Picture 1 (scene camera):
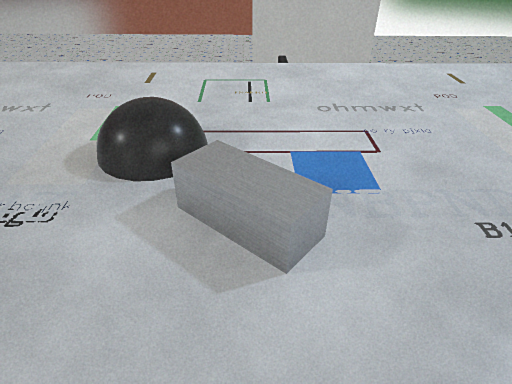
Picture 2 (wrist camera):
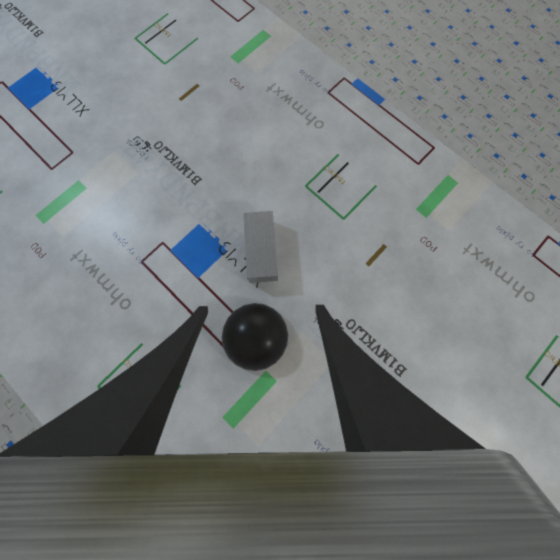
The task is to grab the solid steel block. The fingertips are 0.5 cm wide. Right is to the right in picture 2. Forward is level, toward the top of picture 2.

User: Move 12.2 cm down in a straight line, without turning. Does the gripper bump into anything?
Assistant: Yes.
